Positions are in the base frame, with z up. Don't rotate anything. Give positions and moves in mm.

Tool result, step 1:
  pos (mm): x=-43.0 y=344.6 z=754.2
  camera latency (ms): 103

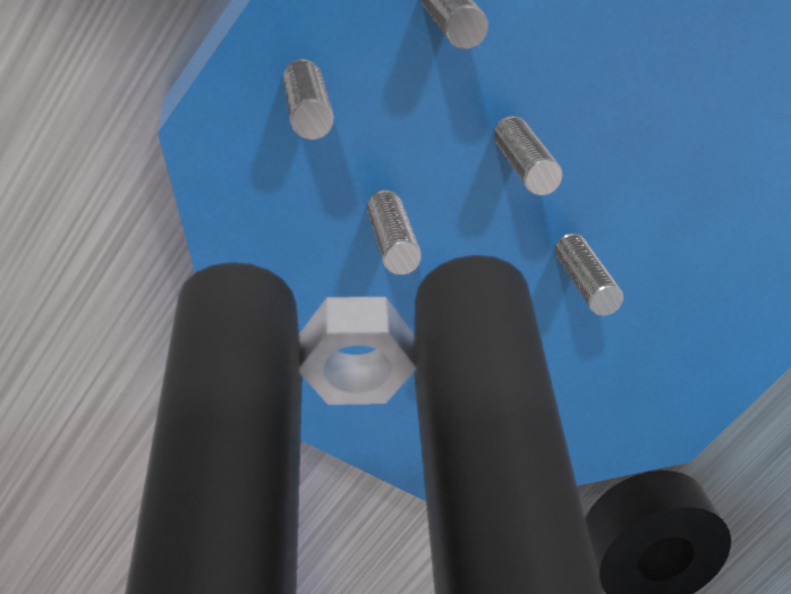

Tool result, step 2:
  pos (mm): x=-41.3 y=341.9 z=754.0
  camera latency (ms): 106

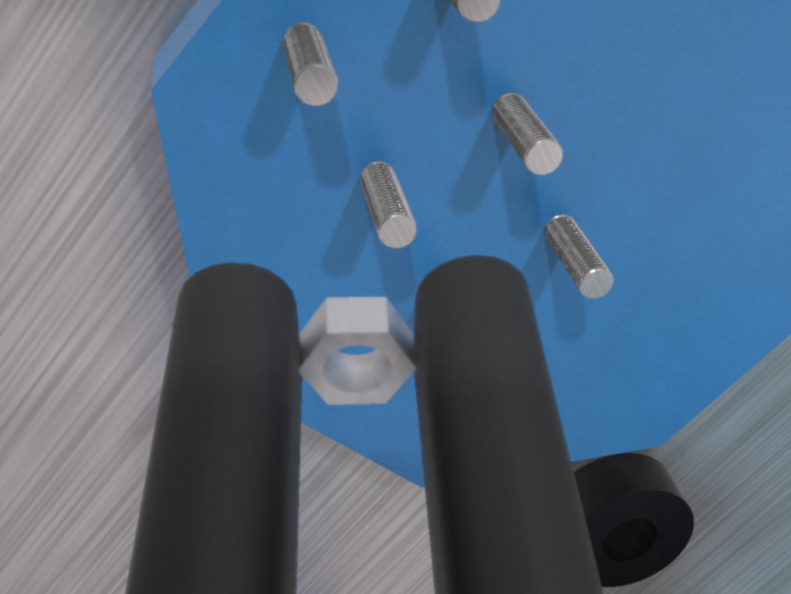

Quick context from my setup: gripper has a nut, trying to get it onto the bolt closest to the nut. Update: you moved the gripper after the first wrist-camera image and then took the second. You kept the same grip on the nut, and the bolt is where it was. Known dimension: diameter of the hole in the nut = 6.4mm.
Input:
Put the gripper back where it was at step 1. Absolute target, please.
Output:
x=-43.0 y=344.6 z=754.2
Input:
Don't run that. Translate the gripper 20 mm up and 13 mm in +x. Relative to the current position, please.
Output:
x=13.0 y=0.0 z=20.0
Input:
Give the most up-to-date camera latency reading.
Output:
106 ms
